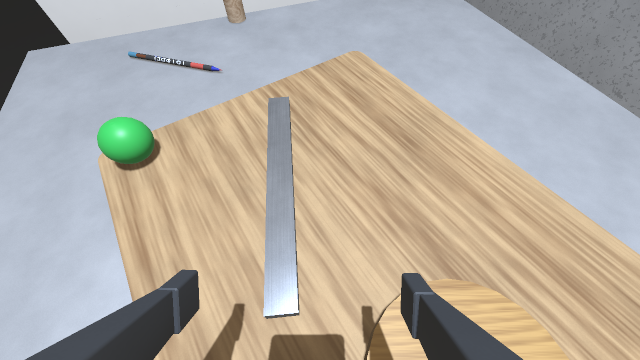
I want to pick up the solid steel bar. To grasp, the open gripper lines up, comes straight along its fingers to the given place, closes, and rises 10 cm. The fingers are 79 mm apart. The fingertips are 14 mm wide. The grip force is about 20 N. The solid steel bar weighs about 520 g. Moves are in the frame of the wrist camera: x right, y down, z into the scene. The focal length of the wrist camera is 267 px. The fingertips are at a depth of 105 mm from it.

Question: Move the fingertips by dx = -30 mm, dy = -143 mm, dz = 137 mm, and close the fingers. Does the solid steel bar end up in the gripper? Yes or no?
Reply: No
